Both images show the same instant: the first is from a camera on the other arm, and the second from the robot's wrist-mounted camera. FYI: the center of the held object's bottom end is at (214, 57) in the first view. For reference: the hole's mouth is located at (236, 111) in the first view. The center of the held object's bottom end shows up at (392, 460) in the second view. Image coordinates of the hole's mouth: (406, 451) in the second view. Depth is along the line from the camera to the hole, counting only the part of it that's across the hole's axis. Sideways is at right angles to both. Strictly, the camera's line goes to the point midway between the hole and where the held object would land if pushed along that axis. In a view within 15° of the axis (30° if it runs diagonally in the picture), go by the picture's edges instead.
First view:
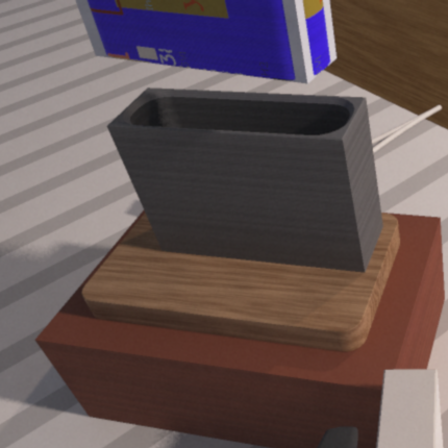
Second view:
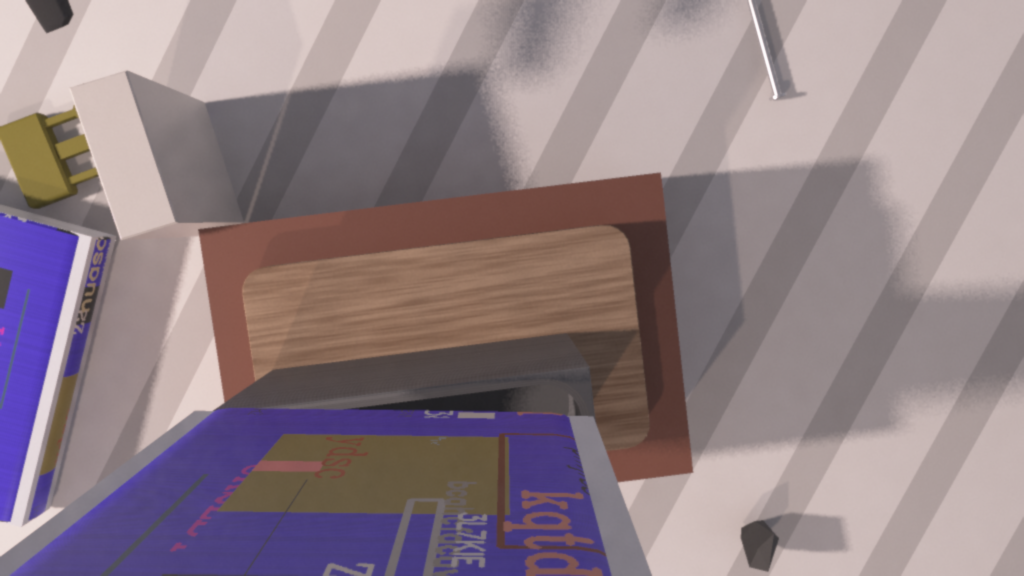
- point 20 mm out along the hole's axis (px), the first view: (222, 62)
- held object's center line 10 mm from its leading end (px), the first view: (207, 29)
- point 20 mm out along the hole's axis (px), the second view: (397, 474)
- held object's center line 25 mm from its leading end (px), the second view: (374, 502)
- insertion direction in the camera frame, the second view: [-0.02, -0.08, 1.00]
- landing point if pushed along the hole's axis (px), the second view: (403, 433)
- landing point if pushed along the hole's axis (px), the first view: (232, 117)
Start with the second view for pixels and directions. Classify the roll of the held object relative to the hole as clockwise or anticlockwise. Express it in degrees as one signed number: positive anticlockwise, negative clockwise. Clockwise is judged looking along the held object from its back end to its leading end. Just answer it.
-8
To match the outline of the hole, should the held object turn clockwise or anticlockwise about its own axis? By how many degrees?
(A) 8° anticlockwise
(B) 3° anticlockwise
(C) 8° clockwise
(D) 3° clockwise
A
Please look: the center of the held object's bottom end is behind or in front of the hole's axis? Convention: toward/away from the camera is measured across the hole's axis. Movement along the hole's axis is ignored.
in front
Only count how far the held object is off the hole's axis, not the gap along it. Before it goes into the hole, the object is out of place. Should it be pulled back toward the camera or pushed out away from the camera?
Pushed out
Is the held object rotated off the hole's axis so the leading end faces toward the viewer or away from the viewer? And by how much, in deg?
3° toward
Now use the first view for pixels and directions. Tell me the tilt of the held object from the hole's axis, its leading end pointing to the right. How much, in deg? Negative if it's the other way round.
-2
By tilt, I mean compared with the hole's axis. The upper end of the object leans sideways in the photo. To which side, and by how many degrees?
Right, 2°
